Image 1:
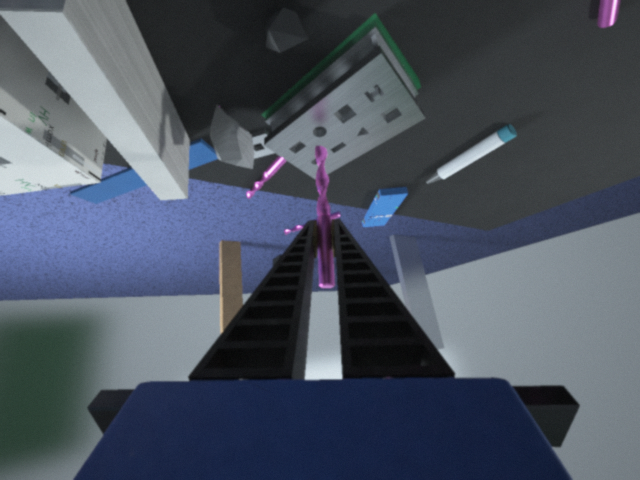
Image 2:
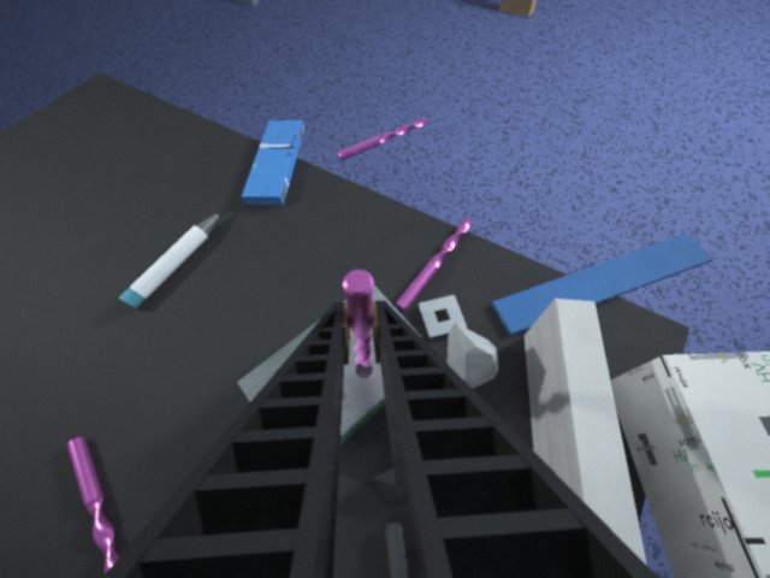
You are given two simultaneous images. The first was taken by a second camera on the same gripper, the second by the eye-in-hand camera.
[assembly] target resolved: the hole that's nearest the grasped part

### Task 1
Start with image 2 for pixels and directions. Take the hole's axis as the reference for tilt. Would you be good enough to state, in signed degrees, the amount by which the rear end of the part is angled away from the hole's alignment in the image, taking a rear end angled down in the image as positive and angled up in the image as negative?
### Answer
-2.8°
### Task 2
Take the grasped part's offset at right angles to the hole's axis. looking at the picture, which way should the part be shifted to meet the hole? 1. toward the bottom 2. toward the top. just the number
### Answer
1
